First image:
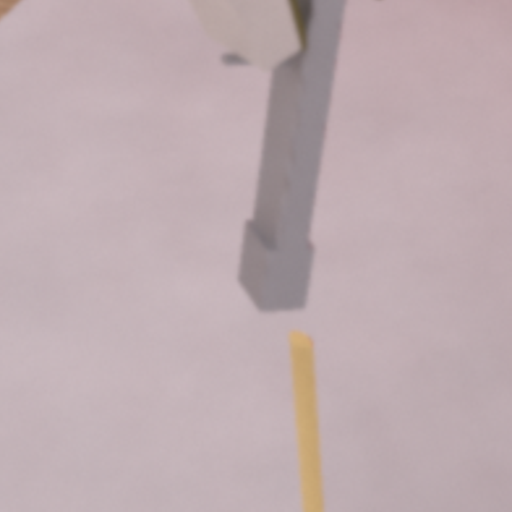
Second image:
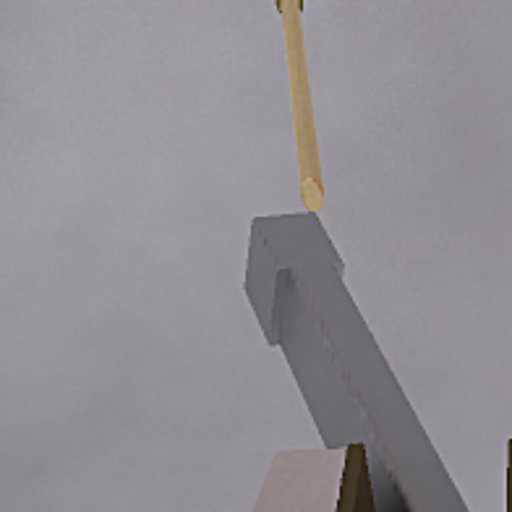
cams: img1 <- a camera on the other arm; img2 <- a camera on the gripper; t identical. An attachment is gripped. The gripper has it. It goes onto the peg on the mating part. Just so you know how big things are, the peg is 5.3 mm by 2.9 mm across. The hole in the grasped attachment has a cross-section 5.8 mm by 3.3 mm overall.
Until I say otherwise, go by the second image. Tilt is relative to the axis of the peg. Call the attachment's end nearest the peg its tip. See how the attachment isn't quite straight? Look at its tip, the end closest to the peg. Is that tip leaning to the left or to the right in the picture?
Left
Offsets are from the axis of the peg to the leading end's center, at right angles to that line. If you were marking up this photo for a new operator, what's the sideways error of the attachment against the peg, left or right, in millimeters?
Left, 5 mm
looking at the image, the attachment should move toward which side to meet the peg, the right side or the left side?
the right side
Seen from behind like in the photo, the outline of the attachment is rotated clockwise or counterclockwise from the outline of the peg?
clockwise
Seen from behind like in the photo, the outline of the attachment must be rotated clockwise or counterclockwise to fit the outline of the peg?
counterclockwise
